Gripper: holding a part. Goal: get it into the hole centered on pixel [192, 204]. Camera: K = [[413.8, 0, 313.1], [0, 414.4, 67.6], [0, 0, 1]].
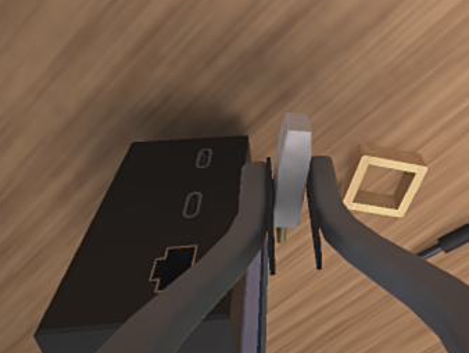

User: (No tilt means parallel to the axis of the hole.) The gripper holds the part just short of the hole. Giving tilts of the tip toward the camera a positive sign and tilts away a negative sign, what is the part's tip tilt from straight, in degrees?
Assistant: +3.5°
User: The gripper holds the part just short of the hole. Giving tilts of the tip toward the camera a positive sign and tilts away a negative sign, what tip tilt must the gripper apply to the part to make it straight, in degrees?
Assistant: -3.5°
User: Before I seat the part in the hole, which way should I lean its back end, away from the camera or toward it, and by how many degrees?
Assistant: Toward the camera, by 3.5 degrees.
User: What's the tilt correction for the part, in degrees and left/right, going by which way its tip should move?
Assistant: 11.0° right
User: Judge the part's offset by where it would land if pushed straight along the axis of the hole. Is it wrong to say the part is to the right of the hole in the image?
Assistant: No
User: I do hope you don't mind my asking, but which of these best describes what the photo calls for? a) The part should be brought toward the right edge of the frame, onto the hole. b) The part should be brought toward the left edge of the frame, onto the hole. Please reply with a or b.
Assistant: b
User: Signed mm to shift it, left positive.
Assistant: 23.5 mm
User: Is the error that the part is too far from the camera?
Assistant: No
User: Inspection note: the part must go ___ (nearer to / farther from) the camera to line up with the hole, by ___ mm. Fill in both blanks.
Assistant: Farther from, 19.1 mm
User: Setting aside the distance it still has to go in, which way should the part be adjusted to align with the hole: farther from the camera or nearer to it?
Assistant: Farther
